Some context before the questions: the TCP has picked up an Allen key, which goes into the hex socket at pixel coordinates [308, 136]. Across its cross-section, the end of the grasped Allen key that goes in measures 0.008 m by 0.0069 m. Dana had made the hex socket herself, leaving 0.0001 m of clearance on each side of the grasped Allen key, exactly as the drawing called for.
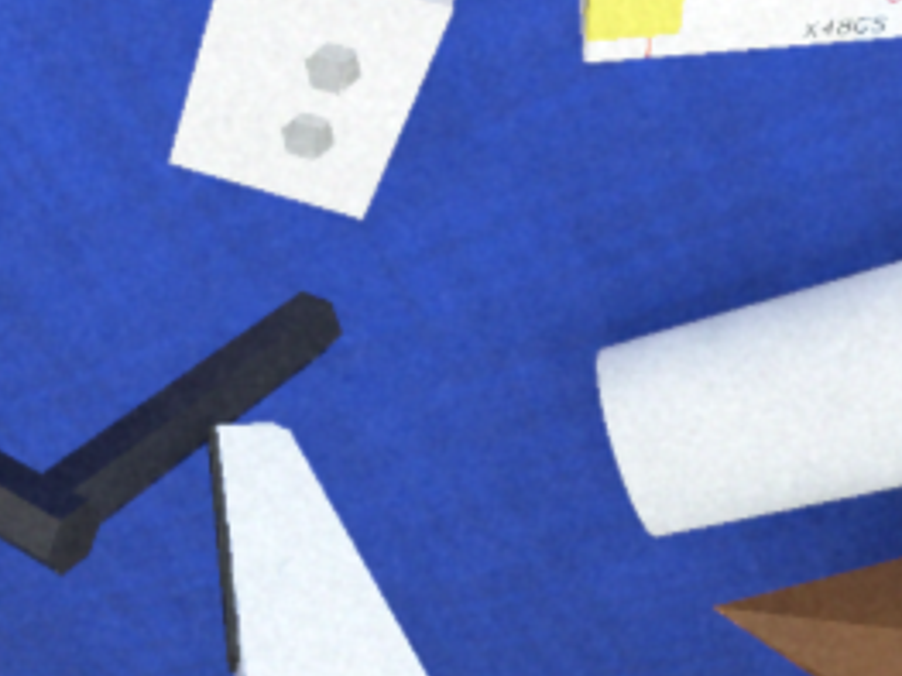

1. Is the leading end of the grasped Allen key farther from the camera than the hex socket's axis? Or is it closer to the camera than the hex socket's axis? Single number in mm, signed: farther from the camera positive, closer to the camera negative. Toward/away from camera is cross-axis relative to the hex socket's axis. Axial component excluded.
-2.8
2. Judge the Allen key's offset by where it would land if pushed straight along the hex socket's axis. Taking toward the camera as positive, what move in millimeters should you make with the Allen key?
-2.8 mm
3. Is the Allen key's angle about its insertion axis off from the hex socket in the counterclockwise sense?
Yes.
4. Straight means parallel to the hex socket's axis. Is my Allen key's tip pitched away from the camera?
Yes.
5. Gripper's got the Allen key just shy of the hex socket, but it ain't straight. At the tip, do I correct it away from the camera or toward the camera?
Toward
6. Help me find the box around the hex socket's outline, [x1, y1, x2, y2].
[281, 111, 335, 160]
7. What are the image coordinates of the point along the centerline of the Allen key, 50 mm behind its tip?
(20, 537)
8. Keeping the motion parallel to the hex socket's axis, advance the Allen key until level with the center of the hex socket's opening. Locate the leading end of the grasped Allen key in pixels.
(349, 124)
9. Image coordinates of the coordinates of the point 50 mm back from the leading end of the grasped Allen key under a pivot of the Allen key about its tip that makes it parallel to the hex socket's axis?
(255, 664)
